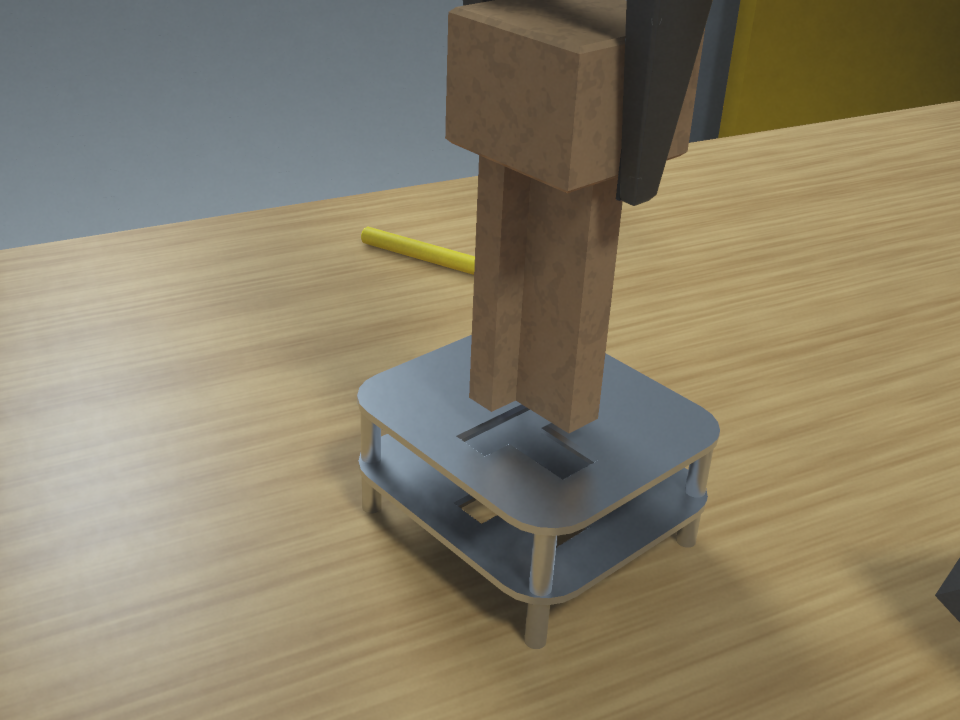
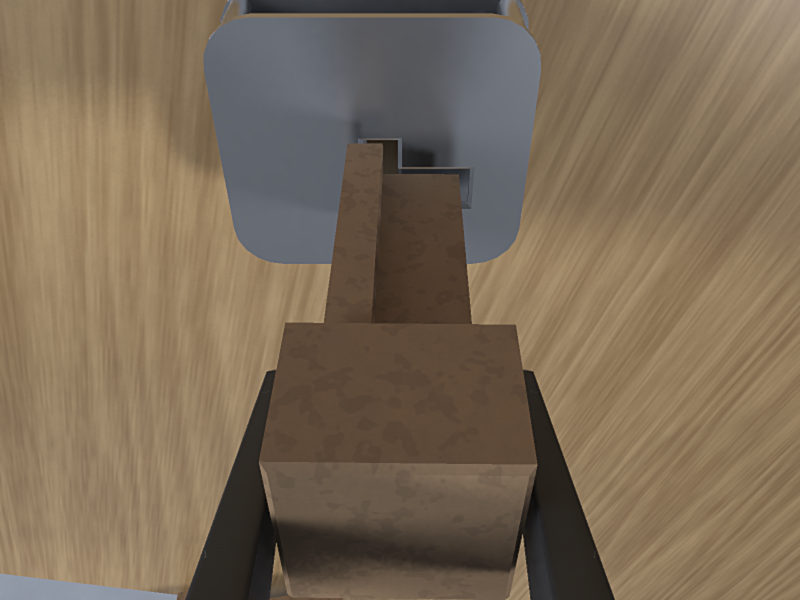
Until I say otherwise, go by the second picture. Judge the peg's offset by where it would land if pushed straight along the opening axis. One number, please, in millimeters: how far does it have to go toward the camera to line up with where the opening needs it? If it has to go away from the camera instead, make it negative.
-4.2 mm
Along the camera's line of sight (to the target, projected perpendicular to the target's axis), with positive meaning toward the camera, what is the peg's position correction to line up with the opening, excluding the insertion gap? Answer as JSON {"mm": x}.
{"mm": -4.2}
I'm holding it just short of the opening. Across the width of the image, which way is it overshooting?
To the left.
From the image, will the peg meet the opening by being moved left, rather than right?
No
